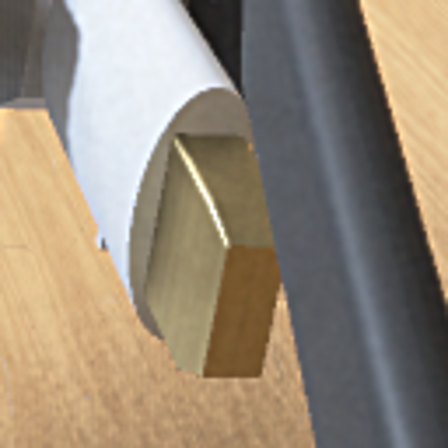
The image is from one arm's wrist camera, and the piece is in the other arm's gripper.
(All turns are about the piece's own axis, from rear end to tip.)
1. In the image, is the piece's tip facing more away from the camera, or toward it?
toward

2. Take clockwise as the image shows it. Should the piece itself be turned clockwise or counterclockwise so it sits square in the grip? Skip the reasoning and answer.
counterclockwise
